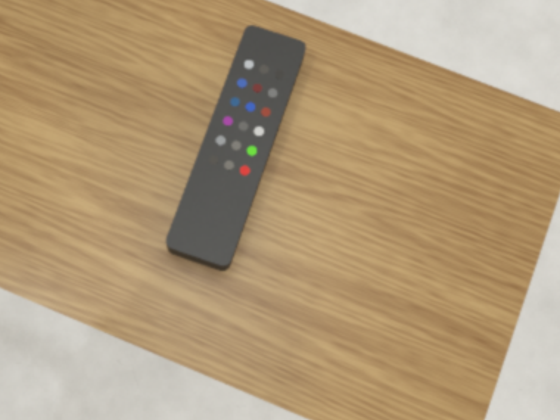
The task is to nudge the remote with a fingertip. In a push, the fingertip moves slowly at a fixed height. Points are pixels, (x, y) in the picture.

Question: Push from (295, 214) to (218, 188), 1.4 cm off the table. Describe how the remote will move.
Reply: It slides, and turns clockwise by about 15° (seen from above).
